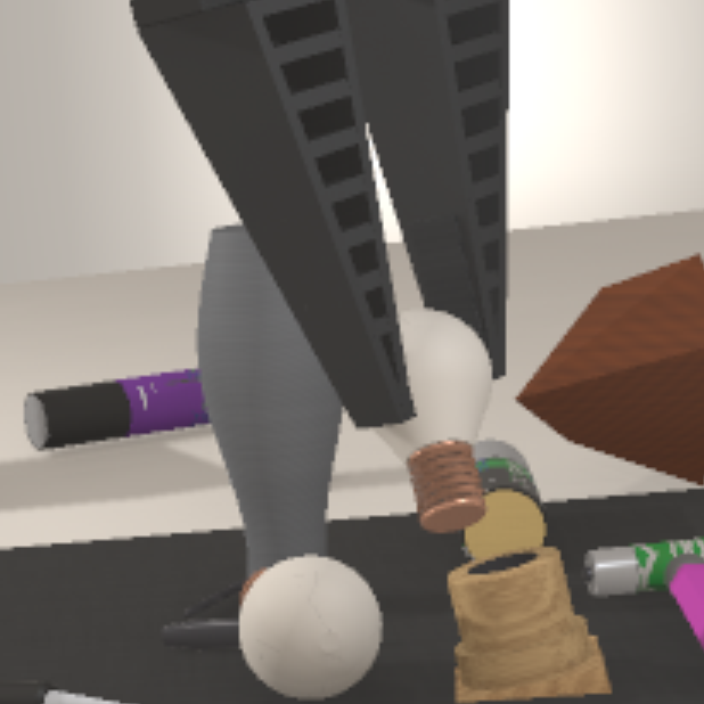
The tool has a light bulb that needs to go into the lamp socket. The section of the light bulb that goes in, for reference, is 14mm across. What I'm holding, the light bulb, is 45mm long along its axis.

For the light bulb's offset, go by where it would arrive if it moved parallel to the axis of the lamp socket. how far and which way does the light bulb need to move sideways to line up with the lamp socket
7 mm right
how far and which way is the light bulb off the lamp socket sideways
7 mm left
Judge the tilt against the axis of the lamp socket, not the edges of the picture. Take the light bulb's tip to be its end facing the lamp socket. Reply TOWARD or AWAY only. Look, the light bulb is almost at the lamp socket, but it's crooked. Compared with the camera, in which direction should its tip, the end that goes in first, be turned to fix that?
AWAY
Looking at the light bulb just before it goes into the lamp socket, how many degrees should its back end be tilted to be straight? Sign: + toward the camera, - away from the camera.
+33°
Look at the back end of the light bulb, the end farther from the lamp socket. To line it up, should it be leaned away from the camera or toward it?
Toward it
